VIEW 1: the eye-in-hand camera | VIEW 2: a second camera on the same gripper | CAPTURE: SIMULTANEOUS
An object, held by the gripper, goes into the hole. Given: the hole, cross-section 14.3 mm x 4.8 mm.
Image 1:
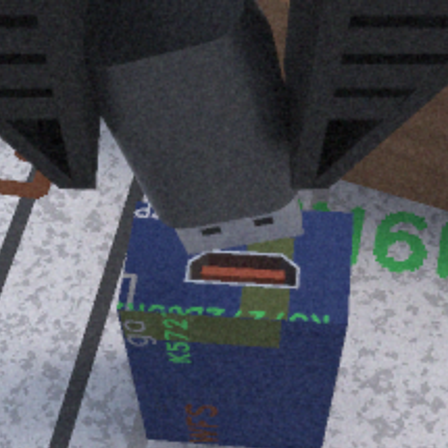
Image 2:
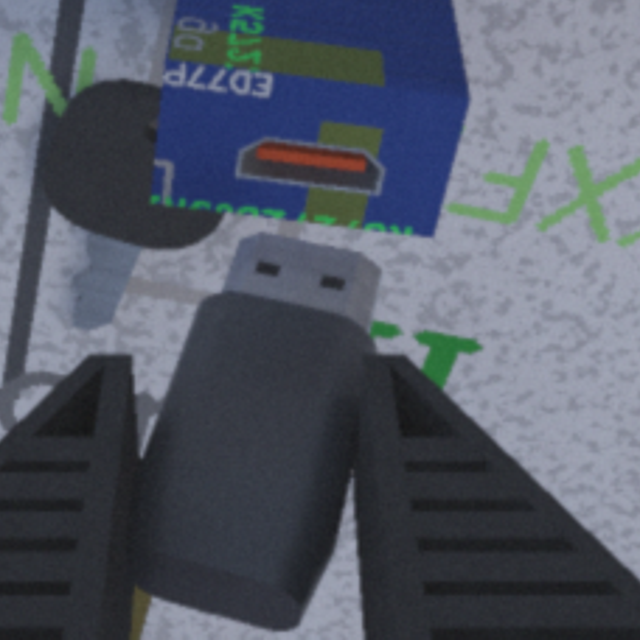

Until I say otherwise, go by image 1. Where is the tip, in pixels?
(244, 229)
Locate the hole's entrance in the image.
(243, 268)
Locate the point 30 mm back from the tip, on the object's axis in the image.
(170, 37)
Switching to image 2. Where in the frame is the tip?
(310, 255)
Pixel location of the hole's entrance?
(311, 164)
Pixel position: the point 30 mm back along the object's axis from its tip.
(221, 556)
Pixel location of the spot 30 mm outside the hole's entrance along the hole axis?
(308, 399)
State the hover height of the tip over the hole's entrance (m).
0.0104 m
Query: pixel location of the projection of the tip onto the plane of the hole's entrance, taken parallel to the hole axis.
(311, 184)
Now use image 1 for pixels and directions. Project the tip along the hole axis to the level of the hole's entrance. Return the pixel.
(244, 284)
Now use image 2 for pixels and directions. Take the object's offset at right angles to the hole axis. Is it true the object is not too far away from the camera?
No
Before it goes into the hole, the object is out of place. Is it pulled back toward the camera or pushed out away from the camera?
Pushed out
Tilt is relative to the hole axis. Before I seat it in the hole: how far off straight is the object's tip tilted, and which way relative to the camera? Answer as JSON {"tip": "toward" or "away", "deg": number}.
{"tip": "toward", "deg": 9}
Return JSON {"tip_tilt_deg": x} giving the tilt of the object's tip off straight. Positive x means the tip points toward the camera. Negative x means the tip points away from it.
{"tip_tilt_deg": 9}
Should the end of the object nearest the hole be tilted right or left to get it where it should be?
left
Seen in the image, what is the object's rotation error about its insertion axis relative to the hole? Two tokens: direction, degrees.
anticlockwise 7
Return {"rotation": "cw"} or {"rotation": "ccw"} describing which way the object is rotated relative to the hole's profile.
{"rotation": "ccw"}
